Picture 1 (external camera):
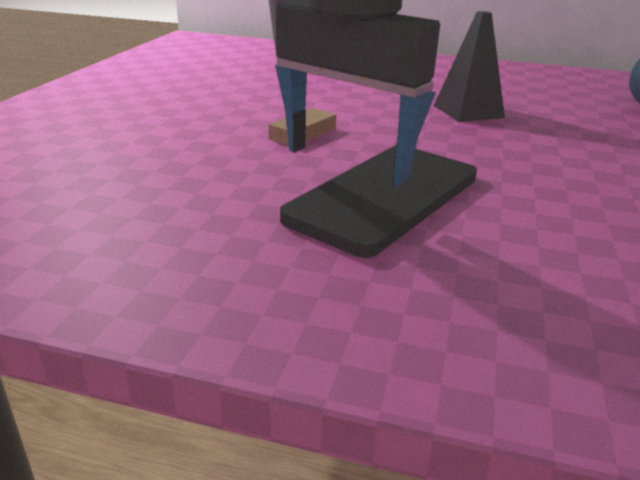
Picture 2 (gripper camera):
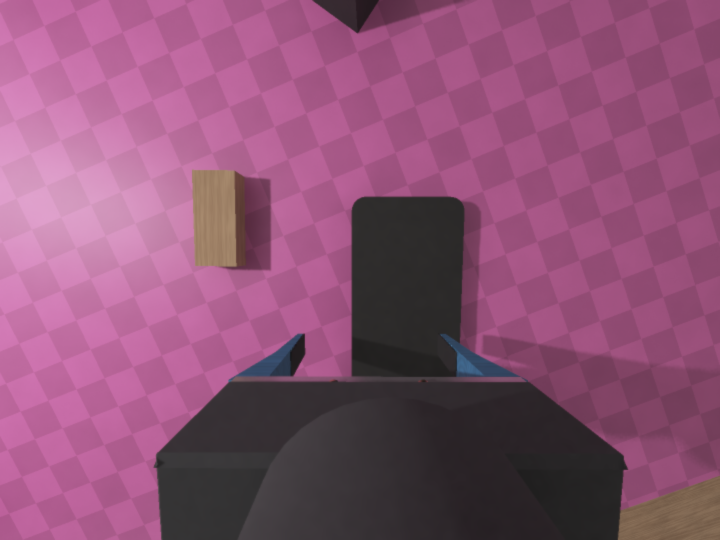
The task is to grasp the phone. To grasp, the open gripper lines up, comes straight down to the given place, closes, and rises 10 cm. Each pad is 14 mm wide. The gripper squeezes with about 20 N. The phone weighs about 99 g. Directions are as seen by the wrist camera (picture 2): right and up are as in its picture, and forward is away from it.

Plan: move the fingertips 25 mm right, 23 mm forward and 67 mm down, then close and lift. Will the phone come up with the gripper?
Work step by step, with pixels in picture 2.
Open fingertips: [345, 423] and [461, 423]
Their height above the table: 7 mm
Way in: clear.
The fingers overlap it by 3 mm from their tips.
They meet a corner or a slope.
That's too steep for friction to hold.
Answer: No
